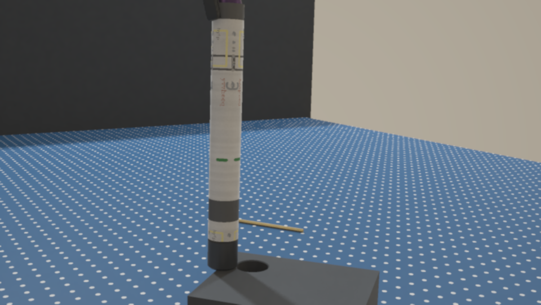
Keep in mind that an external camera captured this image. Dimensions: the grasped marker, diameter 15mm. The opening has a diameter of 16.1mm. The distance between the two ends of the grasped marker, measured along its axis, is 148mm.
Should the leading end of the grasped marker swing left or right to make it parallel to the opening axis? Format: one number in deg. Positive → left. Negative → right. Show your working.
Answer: Leading end at x=222, y=266
50 mm back along its center line: x=224, y=166
If it were straight, that would be at x=223, y=167
The difference has a component of 1.2 px right
At about 2.08 px/mm, that's 1.2 / 2.08 = 0.6 mm
Its rear end leans asin(0.6 / 50) = 1° that way, so its leading end points left
Final answer: -1

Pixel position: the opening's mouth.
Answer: x=252, y=265

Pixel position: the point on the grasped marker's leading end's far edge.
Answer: x=222, y=262

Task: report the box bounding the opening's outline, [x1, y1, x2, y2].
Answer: [236, 260, 268, 271]

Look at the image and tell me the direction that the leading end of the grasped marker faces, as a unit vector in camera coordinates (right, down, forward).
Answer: [-0.03, 0.99, 0.14]

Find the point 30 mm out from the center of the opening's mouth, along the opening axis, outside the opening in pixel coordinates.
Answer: x=253, y=207
